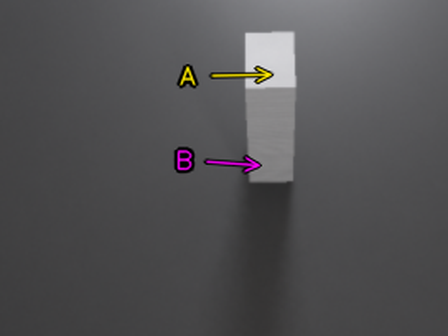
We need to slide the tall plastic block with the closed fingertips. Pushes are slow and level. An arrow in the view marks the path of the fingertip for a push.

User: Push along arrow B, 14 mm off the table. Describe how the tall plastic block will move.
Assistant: It slides, and turns counterclockwise by about 20° (seen from above).
